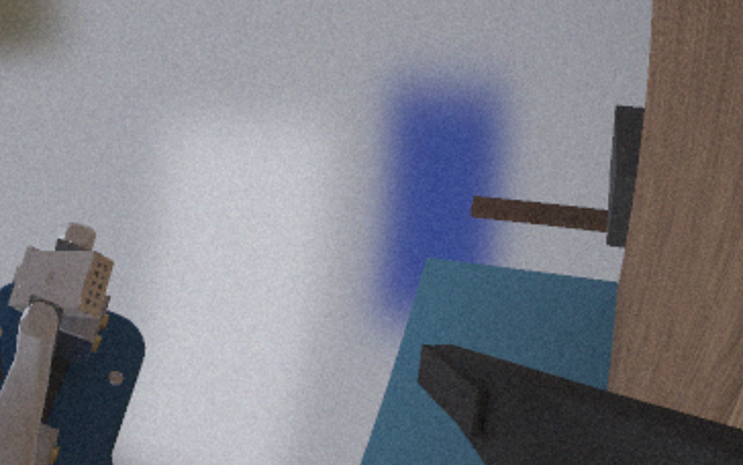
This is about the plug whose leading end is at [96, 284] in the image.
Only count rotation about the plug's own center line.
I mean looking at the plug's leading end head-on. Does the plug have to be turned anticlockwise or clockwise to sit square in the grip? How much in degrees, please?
17.9 degrees clockwise
